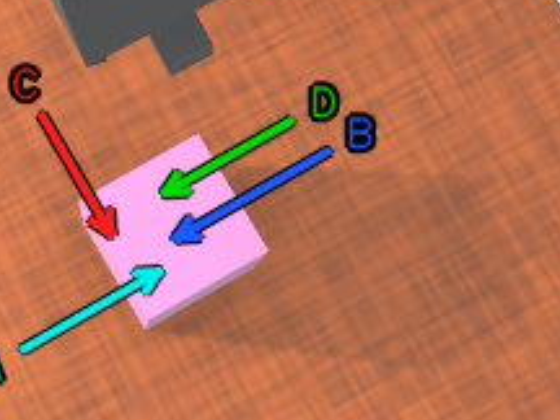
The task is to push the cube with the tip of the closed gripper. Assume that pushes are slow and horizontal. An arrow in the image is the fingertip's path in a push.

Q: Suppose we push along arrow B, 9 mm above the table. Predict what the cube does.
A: It slides along with almost no turn.
